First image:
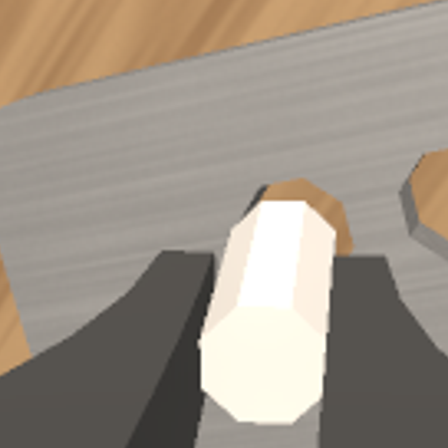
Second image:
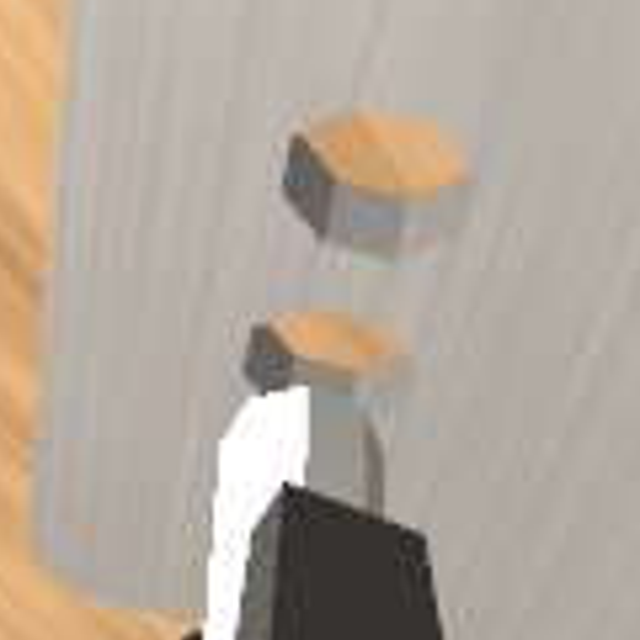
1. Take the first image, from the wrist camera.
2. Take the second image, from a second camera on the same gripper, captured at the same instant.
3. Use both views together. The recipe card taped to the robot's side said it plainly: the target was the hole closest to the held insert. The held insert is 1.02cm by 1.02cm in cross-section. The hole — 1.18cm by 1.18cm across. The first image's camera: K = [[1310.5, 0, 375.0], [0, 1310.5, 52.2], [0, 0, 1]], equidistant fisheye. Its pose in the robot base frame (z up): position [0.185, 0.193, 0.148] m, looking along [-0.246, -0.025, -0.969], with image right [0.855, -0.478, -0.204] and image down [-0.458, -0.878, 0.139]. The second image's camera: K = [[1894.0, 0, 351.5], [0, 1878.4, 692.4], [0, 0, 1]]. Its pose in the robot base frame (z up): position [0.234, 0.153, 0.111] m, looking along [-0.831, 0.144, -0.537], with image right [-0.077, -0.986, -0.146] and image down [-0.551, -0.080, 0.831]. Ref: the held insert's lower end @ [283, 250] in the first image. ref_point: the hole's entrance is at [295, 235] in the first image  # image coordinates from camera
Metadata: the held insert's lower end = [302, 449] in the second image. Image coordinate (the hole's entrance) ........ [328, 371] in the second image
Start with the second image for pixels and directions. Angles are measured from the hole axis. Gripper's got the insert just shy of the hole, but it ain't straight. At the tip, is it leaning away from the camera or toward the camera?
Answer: Away
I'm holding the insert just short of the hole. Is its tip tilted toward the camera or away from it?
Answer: Away from the camera.
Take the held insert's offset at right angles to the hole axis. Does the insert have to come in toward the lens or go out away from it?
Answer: out
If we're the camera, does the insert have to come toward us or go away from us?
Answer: away from us
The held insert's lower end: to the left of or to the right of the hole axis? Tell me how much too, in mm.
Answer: Left, 1 mm
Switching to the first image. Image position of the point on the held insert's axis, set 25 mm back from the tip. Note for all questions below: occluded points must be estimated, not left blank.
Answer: [266, 354]
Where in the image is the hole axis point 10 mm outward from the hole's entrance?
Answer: [269, 262]
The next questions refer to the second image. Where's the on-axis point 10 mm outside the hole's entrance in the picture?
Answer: [305, 478]
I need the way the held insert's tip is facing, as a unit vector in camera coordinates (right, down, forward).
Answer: [0.01, -0.73, 0.68]
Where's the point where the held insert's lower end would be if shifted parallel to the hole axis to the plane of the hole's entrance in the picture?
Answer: [322, 356]
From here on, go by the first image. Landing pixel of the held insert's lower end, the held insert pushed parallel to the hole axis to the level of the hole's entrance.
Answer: [305, 227]
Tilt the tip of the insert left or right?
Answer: Right
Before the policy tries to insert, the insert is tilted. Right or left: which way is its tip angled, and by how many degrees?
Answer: Left, 12.4 degrees
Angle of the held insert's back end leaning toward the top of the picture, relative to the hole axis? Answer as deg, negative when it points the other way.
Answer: -3.1
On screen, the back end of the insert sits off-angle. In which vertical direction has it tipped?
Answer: Down
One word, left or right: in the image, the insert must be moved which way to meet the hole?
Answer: left
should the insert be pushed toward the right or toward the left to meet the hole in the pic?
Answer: toward the left
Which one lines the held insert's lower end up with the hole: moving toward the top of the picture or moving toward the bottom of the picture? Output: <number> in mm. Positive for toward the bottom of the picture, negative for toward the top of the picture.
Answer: +1
